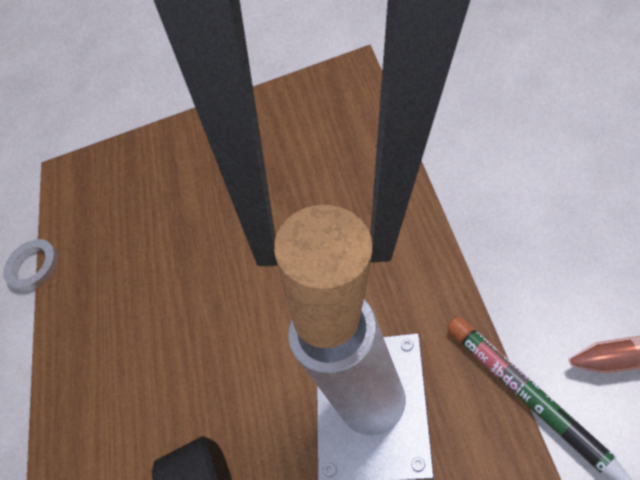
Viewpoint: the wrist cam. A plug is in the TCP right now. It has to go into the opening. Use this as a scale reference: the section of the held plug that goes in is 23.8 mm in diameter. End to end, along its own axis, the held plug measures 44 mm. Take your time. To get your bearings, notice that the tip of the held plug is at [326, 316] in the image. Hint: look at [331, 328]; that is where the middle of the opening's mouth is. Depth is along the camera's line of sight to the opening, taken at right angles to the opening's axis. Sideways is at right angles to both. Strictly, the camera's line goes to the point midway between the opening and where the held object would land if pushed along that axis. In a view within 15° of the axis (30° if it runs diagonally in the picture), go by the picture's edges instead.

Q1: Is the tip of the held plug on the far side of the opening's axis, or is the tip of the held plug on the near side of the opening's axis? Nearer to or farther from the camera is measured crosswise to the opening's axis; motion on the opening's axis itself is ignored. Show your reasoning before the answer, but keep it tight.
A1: Tip at [326, 316], opening at [331, 328]
Gap along the axis ≈ 17.7 mm
Pushed straight in, it lands at [338, 338]
Its miss has a component of 11.4 px to the near side
Scale that way ≈ 2.64 px/mm
Offset = 11.4 / 2.64 = 4.3 mm
=> Near side

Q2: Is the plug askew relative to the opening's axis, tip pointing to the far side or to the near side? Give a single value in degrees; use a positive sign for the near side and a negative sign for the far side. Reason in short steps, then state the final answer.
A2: Tip at [326, 316]
30 mm back along its center line: [324, 270]
If it were straight, that would be at [301, 271]
The difference has a component of 8.9 px to the near side
At about 3.05 px/mm, that's 8.9 / 3.05 = 2.9 mm
Its top leans asin(2.9 / 30) = 6° that way, so its tip points to the far side
=> -6

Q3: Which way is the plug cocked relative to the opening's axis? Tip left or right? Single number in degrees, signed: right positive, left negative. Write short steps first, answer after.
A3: Tip at [326, 316]
30 mm back along its center line: [324, 270]
If it were straight, that would be at [301, 271]
The difference has a component of 20.8 px right
At about 3.62 px/mm, that's 20.8 / 3.62 = 5.7 mm
Its top leans asin(5.7 / 30) = 11° that way, so its tip points left
=> -11
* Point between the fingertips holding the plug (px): [323, 256]
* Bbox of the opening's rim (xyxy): [297, 297, 366, 362]
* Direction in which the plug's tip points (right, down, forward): [0.02, 0.53, 0.85]
